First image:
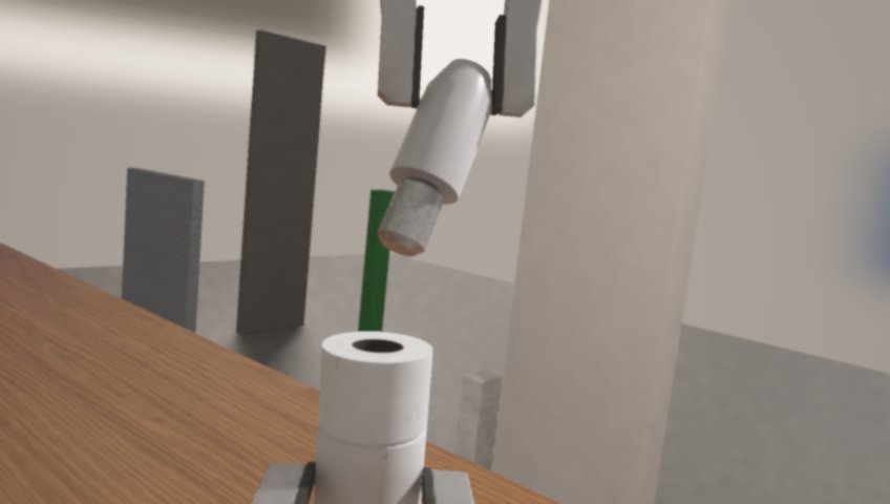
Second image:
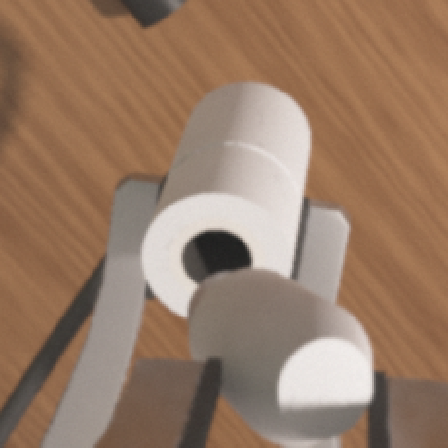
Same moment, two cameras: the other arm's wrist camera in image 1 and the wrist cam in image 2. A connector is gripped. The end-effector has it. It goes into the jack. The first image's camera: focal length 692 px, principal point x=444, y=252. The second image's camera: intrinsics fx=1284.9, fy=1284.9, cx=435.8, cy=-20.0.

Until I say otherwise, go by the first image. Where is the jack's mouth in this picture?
x=377, y=345
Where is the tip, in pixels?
x=398, y=248
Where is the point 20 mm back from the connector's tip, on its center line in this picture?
x=434, y=160
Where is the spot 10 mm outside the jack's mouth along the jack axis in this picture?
x=381, y=294
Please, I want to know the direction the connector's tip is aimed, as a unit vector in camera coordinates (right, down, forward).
[-0.34, 0.89, -0.30]
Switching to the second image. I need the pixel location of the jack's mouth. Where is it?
x=217, y=260
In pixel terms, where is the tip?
x=222, y=309
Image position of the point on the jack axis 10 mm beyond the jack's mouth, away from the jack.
x=207, y=299
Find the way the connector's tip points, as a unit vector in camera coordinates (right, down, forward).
[-0.39, 0.05, 0.92]
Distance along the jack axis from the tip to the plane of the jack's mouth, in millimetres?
18 mm
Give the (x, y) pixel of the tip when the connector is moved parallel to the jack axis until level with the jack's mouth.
x=239, y=235
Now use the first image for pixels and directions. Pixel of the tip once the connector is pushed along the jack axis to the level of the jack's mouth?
x=391, y=340
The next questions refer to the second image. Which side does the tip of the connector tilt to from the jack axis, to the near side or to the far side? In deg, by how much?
26.2° to the far side
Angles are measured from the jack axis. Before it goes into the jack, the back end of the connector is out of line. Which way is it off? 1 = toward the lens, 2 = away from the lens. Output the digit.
1
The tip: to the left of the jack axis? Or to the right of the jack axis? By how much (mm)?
2 mm right
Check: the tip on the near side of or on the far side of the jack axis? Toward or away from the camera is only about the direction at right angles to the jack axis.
near side
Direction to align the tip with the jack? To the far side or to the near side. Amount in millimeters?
5 mm to the far side
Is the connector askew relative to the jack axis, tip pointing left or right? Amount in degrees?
15.4° left
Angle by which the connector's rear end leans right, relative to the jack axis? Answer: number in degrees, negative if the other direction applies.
15.4
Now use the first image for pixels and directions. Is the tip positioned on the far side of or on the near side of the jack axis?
far side
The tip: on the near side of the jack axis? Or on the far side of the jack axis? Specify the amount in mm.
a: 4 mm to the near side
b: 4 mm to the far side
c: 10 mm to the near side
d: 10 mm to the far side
b
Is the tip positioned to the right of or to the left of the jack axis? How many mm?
3 mm right
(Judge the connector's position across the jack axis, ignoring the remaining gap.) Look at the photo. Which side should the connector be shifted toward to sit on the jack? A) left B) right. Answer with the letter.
A
